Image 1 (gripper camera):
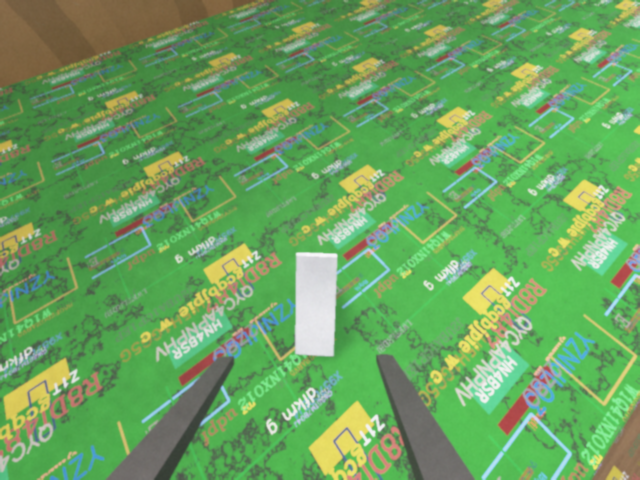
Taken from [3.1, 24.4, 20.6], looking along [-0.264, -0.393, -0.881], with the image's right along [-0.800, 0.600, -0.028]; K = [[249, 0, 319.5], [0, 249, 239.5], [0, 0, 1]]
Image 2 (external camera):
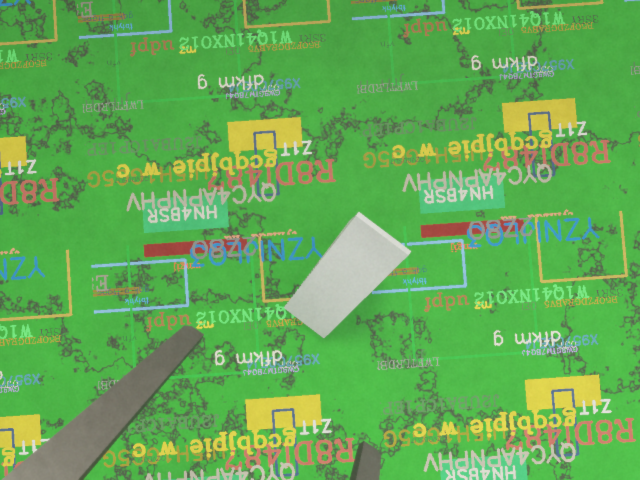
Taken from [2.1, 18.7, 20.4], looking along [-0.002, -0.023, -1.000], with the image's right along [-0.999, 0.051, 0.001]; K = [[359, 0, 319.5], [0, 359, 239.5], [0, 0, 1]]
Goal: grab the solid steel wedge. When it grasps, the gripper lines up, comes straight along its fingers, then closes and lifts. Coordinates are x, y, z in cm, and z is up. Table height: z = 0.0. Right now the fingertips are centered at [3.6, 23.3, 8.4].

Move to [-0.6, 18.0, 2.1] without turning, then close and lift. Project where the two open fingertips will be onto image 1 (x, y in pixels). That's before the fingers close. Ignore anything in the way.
[276, 269] and [355, 267]

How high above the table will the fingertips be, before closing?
2.1 cm

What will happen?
It's held firmly, and lifts cleanly.
